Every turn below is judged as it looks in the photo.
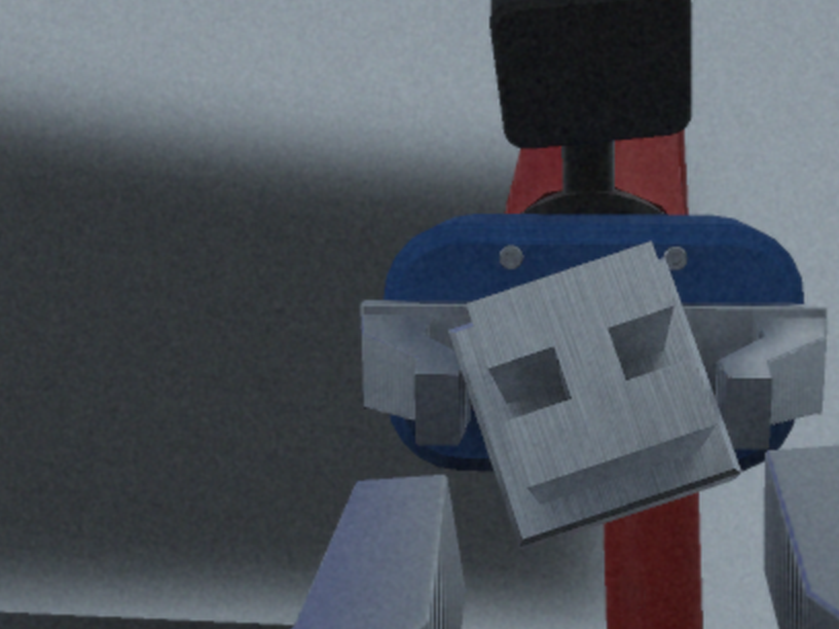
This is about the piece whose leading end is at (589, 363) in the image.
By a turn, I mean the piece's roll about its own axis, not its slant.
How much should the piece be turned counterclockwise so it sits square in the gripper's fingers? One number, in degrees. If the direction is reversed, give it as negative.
-19.4
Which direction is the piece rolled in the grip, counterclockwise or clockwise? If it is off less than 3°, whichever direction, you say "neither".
Counterclockwise
